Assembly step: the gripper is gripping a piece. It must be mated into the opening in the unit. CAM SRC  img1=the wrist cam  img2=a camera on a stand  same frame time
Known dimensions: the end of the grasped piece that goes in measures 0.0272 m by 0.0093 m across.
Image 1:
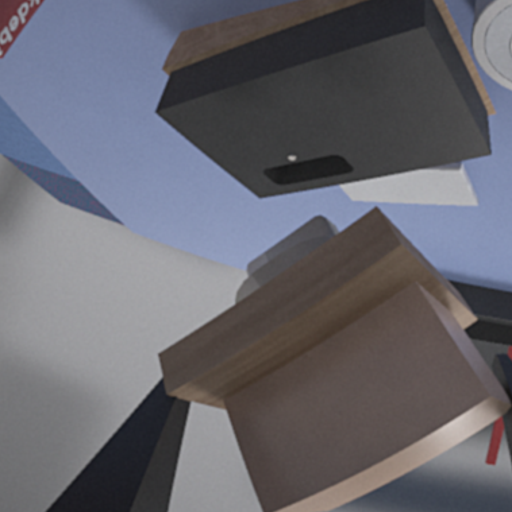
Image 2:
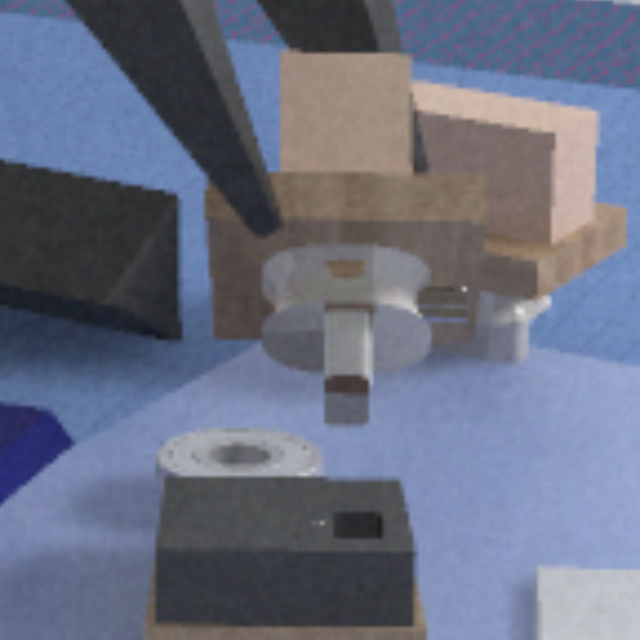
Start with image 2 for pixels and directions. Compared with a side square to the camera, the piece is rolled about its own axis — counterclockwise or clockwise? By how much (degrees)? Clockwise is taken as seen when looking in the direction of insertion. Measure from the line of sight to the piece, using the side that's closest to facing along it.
counterclockwise, 1 degree
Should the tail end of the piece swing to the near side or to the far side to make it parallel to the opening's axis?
near side
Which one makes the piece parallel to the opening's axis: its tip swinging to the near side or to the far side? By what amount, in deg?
far side, 32 degrees
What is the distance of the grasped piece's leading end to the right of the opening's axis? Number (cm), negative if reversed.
-0.25
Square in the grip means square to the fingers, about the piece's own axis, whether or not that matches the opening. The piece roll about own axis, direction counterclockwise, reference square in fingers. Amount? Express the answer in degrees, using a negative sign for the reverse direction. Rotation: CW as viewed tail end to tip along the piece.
30
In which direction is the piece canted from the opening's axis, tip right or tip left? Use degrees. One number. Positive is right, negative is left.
1
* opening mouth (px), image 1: (306, 171)
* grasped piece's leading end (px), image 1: (289, 246)
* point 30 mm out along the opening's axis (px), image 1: (292, 264)
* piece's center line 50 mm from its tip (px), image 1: (366, 408)
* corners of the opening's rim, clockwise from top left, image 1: (258, 170), (339, 153), (357, 171), (278, 186)
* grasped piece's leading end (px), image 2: (346, 401)
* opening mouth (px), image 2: (358, 525)
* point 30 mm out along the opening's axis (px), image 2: (359, 381)
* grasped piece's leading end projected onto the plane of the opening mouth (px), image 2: (346, 525)
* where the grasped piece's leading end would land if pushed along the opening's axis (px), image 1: (302, 166)
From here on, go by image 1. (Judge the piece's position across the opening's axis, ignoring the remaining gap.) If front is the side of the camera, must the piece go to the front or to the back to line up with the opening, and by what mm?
To the back, 2.1 mm.
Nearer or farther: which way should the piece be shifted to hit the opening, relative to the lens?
Farther
